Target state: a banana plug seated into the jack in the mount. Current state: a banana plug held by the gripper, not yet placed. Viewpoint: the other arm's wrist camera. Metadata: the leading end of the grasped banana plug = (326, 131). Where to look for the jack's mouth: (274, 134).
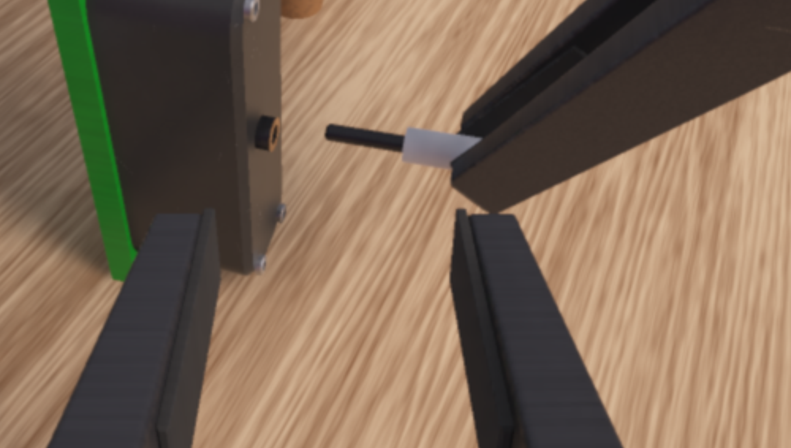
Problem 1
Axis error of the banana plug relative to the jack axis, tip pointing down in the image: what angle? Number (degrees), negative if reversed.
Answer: 2

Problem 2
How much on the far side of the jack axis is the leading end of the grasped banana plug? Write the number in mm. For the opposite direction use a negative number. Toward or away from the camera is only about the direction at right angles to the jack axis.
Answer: 2.8

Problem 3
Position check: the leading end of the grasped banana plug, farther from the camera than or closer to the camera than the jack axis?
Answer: farther

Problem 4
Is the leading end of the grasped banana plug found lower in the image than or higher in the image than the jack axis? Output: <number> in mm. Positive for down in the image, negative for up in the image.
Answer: -2.8

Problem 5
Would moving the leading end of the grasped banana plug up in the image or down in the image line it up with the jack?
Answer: down
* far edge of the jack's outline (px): (276, 135)
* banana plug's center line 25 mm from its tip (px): (437, 149)
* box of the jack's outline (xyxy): [271, 124, 277, 145]
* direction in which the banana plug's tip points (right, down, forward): [-0.97, -0.16, 0.20]
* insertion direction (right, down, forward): [-0.97, -0.18, 0.15]

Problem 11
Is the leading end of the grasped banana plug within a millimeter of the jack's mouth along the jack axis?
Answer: no
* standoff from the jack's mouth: 10.8 mm
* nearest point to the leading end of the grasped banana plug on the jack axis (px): (321, 143)
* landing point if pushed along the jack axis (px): (279, 122)
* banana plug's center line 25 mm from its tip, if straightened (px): (437, 152)
